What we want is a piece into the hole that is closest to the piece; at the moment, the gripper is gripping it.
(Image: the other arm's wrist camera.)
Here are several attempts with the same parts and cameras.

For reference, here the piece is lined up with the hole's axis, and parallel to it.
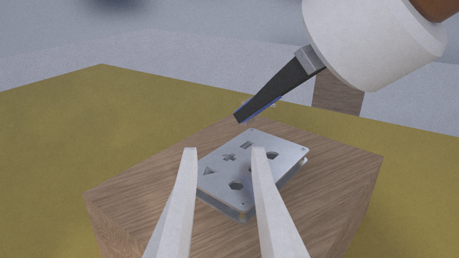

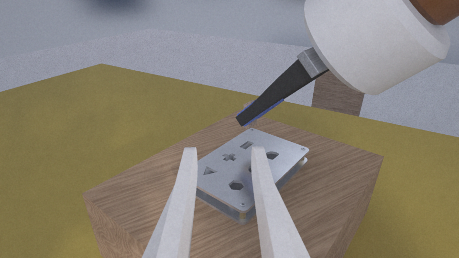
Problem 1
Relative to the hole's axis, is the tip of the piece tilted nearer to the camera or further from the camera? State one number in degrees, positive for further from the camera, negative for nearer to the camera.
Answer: -1

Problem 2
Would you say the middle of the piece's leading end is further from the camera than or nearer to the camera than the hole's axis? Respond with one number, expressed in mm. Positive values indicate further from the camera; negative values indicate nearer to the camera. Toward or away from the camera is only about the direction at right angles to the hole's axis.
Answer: -1.2

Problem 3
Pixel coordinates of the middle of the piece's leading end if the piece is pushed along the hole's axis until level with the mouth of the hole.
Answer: [249, 145]

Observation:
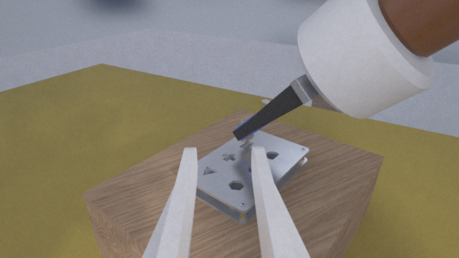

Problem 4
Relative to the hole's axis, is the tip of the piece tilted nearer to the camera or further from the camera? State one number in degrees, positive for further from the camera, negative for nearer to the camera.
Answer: 0

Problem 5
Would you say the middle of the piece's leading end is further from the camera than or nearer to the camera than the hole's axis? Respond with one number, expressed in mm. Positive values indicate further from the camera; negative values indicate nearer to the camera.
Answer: 0.4

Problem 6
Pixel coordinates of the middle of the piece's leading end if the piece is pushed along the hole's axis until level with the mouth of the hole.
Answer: [246, 144]

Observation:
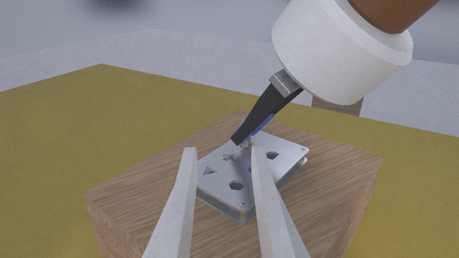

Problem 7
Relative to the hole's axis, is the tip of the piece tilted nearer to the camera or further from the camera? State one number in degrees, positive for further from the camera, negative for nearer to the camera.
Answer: -2

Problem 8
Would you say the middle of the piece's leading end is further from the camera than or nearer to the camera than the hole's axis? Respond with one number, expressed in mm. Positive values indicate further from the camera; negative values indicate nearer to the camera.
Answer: 0.2

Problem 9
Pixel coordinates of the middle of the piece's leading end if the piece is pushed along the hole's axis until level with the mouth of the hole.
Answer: [246, 144]
